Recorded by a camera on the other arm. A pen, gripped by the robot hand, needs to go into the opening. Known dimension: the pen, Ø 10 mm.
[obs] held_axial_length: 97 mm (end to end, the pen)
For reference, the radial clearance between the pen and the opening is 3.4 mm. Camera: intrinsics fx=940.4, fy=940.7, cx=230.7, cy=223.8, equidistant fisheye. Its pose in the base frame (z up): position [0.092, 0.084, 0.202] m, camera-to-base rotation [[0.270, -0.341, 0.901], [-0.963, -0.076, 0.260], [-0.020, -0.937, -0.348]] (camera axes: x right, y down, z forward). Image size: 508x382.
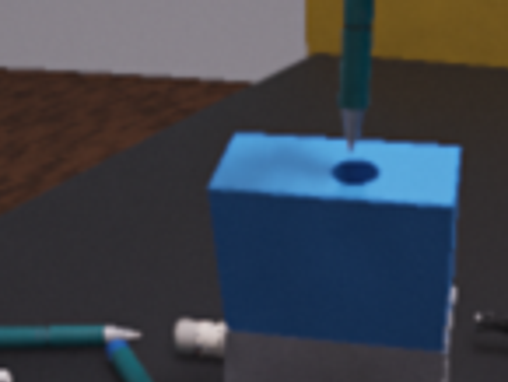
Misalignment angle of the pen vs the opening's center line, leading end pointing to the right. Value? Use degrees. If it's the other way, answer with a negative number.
-5

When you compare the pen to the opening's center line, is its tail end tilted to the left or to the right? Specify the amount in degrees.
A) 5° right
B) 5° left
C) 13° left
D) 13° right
A

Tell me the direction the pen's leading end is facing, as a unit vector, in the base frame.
[-0.03, 0.04, -1.00]

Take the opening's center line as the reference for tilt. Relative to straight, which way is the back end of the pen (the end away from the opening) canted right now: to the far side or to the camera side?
Far side

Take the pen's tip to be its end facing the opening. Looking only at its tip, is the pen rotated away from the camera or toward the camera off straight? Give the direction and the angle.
Toward the camera, 17°

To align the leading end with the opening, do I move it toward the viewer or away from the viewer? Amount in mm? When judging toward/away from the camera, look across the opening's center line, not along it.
0 mm

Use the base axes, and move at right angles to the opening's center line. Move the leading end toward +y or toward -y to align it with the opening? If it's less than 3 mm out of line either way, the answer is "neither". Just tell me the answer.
neither

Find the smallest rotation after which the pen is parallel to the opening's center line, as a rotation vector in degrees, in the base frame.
[-2, -17, -1]

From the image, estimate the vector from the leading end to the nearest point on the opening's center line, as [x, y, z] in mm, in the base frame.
[0.1, -1.5, 0.0]
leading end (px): x=350, y=152
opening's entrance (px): x=355, y=172
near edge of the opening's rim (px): x=355, y=185
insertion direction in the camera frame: [0.09, 0.81, 0.57]
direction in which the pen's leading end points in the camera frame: [-0.03, 0.94, 0.33]
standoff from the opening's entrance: 7 mm
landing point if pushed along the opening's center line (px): x=350, y=172
